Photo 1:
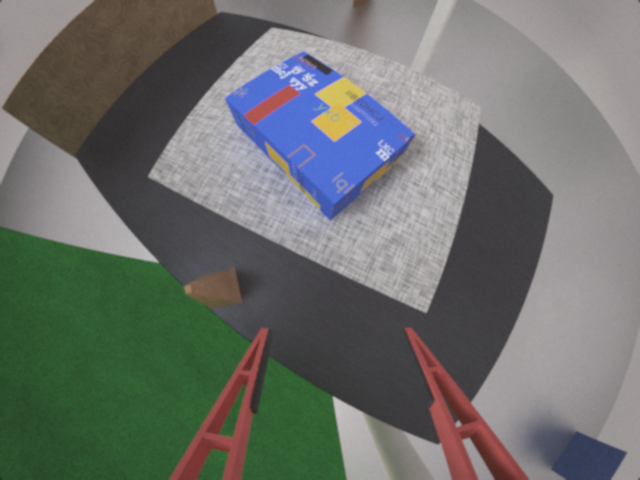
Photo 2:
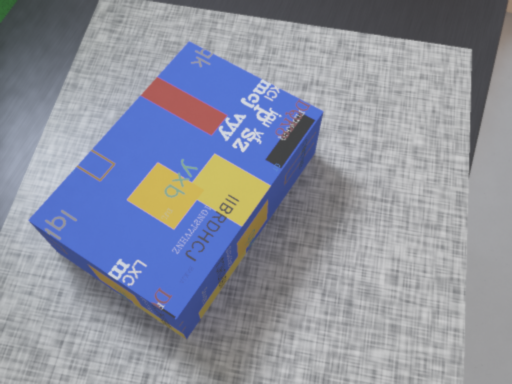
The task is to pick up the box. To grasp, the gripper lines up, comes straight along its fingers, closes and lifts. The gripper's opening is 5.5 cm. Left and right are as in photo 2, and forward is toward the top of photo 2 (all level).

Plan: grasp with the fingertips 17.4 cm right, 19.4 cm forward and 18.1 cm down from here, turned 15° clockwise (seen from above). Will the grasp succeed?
No.
